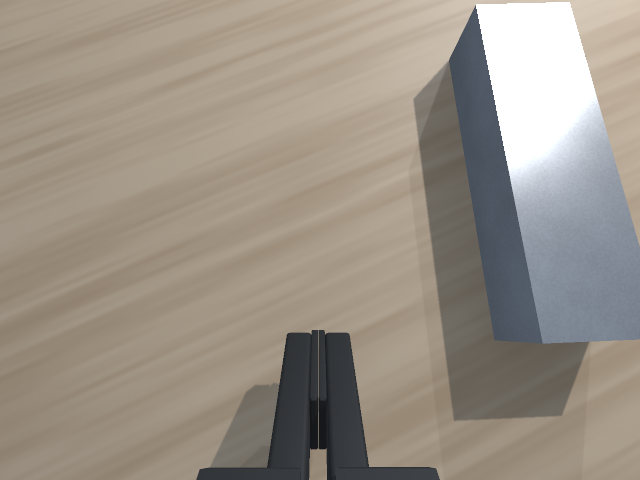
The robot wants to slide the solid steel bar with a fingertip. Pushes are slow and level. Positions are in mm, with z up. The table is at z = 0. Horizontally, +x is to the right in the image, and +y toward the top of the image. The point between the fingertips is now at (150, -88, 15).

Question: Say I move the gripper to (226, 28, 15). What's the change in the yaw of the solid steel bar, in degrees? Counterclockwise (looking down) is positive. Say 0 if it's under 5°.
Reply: -19

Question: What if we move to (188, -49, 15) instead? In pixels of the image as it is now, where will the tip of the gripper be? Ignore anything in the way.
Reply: (426, 235)

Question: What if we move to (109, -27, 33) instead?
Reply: (190, 150)

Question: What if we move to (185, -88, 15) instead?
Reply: (427, 351)

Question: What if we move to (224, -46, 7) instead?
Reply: (515, 231)
